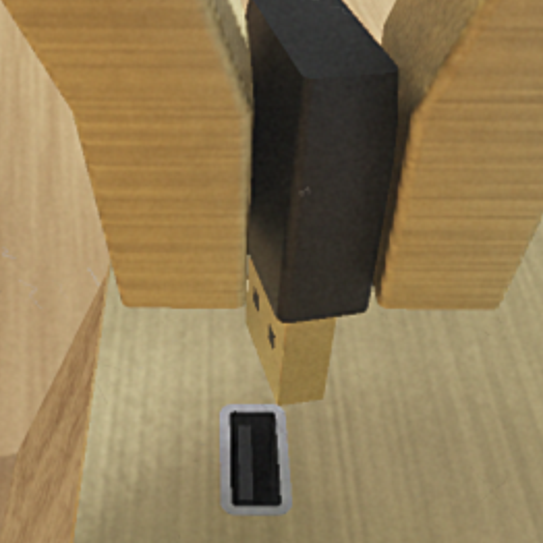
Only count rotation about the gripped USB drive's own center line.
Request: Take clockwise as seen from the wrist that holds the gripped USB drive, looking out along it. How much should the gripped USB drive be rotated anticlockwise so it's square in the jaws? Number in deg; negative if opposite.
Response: -12.9
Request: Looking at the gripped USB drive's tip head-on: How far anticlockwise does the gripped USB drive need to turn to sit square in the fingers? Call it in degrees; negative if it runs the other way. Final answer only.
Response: 12.9
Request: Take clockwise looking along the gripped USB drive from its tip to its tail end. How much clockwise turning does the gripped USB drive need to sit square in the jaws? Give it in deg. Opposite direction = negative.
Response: -12.9
